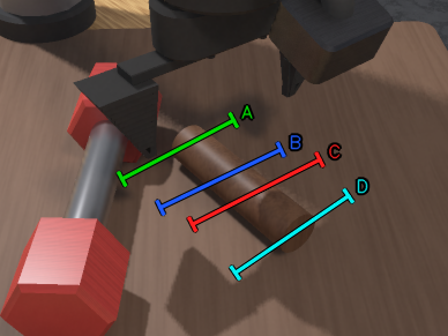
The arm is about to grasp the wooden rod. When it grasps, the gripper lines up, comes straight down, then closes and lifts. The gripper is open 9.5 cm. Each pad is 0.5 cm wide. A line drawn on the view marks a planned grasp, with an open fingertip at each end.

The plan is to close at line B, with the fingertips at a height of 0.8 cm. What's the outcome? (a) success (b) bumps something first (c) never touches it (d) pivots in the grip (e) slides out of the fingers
a
